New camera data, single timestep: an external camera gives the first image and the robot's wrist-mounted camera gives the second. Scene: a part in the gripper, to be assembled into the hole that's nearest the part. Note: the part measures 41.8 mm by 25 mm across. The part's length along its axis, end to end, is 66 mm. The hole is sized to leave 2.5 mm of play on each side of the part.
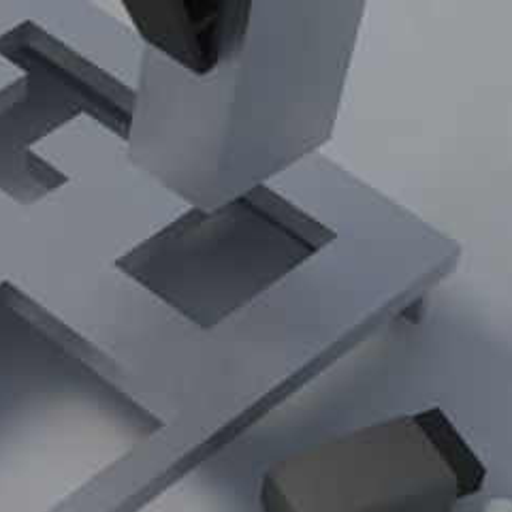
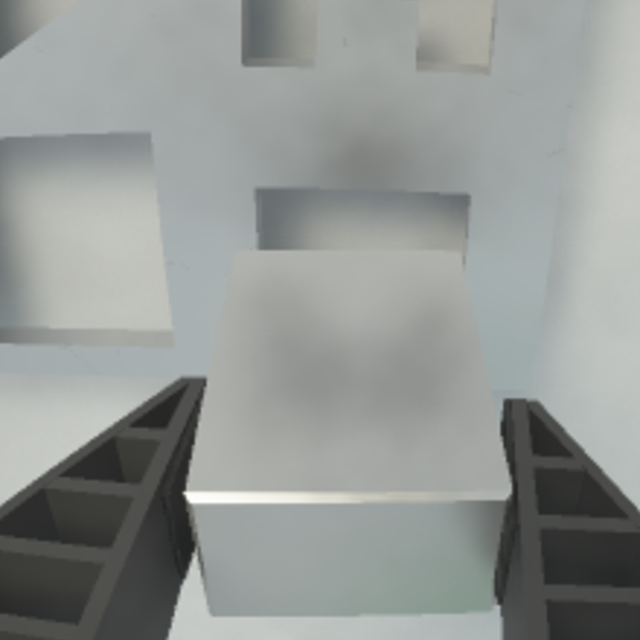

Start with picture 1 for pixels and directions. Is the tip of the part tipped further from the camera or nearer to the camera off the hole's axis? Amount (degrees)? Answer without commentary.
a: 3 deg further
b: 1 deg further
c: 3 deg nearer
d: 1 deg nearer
c
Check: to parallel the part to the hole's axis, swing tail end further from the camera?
No
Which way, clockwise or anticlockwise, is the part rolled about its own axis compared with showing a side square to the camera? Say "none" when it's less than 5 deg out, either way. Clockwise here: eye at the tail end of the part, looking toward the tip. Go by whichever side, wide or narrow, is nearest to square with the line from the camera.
Clockwise
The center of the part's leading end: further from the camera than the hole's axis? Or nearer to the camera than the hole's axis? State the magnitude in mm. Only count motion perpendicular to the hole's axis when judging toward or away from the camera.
Further, 0.9 mm
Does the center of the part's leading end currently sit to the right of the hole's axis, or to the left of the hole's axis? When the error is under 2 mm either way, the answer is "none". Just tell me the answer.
Left
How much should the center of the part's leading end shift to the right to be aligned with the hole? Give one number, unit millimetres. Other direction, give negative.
3.1
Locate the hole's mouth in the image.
[226, 249]
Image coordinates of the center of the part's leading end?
[228, 152]
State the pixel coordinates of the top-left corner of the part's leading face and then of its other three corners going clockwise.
[130, 161], [248, 93], [324, 142], [207, 215]
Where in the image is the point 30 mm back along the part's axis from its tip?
[252, 39]
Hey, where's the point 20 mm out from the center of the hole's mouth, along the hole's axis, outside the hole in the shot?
[237, 184]
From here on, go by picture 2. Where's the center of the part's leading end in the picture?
[347, 304]
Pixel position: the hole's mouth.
[361, 250]
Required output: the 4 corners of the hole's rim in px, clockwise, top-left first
[254, 187], [471, 194], [461, 311], [260, 304]
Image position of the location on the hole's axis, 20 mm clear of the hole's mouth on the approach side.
[355, 296]
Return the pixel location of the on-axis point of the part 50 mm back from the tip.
[348, 483]
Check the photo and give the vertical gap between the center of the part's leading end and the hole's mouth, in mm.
28.2 mm
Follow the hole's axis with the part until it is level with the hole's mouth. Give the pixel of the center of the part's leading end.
[356, 238]
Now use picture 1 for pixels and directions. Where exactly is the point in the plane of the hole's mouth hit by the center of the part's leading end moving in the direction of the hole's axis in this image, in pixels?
[213, 244]
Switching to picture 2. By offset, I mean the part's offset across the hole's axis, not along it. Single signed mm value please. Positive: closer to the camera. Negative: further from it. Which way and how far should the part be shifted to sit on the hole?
-3.0
